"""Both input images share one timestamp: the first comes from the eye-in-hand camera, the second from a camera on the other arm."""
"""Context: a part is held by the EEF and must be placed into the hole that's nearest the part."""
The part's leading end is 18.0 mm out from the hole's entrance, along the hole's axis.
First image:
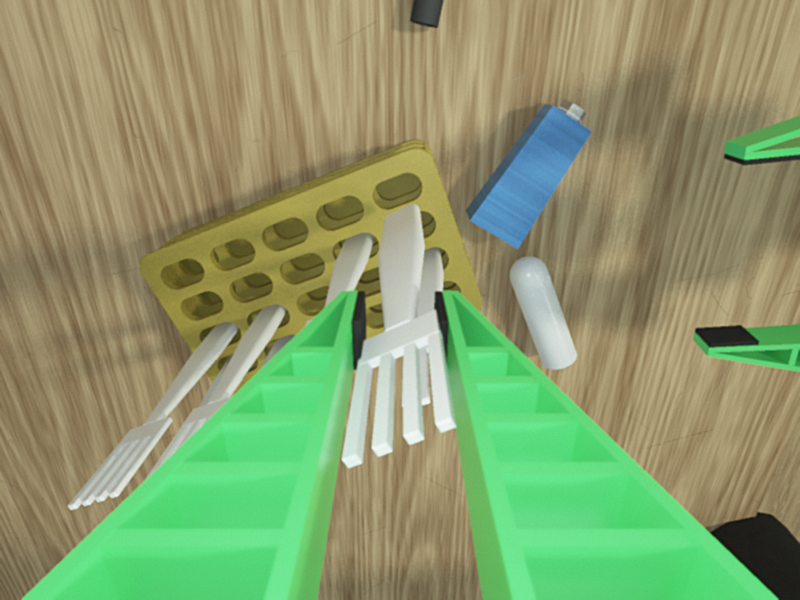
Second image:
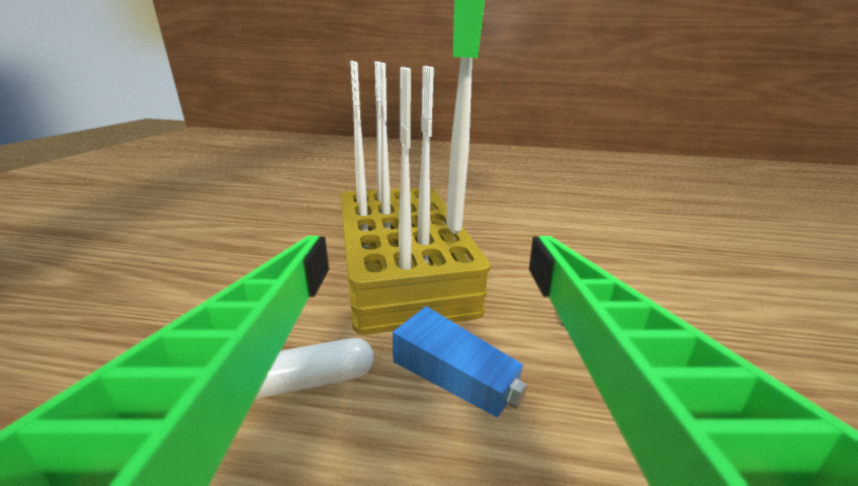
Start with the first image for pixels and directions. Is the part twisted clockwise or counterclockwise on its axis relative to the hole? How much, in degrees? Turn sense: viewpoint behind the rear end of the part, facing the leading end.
counterclockwise, 5°
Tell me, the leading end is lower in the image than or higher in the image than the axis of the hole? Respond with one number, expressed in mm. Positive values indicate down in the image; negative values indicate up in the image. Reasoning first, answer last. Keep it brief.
Leading end at (401, 214), hole at (397, 191)
Gap along the axis ≈ 18.0 mm
Pushed straight in, it lands at (402, 204)
Its miss has a component of 13.1 px down in the image
Scale that way ≈ 2.14 px/mm
Offset = 13.1 / 2.14 = 6.1 mm
Answer: 6.1
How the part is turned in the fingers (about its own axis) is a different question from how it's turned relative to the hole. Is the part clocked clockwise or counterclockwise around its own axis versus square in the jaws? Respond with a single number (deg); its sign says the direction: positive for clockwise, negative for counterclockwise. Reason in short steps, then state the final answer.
Across its leading end, its midline runs from (391, 218) to (411, 209)
Square in the fingers, that would run from (390, 214) to (413, 214)
So it's rolled about 26° counterclockwise
Answer: -26
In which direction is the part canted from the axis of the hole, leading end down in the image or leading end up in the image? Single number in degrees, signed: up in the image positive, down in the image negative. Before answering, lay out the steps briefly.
Leading end at (401, 214)
50 mm back along its center line: (401, 249)
If it were straight, that would be at (398, 250)
The difference has a component of 1.0 px up in the image
At about 2.82 px/mm, that's 1.0 / 2.82 = 0.4 mm
Its rear end leans asin(0.4 / 50) = 0° that way
Answer: 0
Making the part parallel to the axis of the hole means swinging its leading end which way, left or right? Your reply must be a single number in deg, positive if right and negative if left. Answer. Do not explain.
1
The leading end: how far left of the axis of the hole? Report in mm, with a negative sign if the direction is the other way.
-2.5
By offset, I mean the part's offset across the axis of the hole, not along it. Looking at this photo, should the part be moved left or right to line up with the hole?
It should be moved left.
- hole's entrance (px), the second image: (461, 254)
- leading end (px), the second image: (453, 230)
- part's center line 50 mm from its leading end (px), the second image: (459, 152)
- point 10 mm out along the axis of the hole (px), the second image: (462, 240)
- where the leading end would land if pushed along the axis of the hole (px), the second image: (451, 255)
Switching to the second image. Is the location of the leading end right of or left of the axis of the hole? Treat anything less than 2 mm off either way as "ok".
left
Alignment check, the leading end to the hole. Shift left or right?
right
